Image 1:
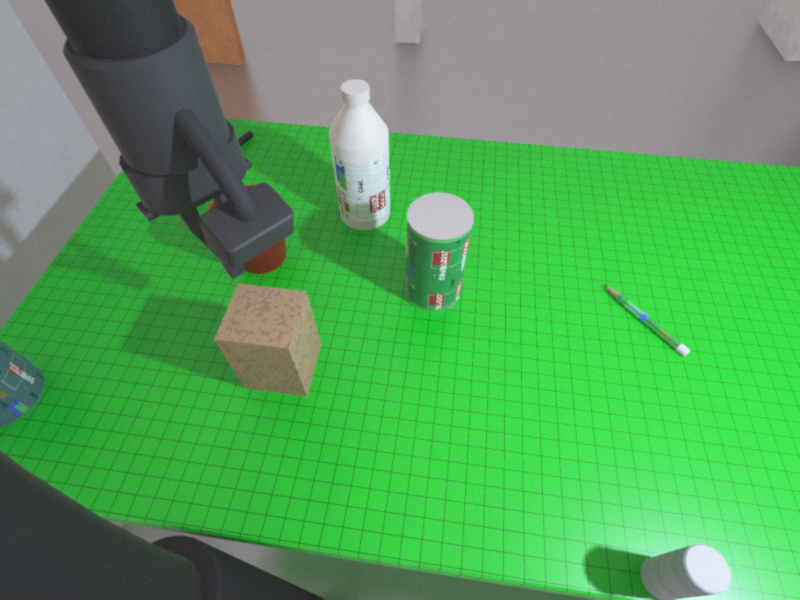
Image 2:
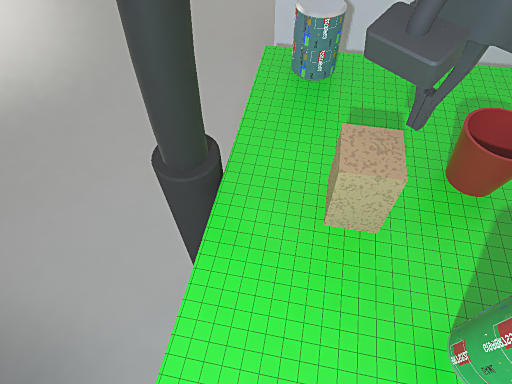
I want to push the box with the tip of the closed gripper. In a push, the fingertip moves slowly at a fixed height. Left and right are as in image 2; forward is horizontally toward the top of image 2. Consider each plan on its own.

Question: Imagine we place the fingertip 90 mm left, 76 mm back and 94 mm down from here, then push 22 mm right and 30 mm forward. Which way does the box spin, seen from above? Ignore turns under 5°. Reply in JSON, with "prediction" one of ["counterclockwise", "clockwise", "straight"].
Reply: {"prediction": "clockwise"}

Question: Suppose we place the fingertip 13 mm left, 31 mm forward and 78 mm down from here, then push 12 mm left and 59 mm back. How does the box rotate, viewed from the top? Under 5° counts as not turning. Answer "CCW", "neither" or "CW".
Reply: CW

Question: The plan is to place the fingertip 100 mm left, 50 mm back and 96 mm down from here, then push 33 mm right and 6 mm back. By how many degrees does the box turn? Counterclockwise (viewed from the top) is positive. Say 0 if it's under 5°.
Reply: 30

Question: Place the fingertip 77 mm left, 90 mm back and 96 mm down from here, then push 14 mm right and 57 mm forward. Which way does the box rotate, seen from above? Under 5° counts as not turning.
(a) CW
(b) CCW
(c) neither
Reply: a

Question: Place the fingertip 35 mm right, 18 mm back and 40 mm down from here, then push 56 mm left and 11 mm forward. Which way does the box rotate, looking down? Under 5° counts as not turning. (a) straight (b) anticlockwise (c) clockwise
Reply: b

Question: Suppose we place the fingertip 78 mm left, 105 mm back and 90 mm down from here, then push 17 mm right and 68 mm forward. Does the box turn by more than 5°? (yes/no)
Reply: yes
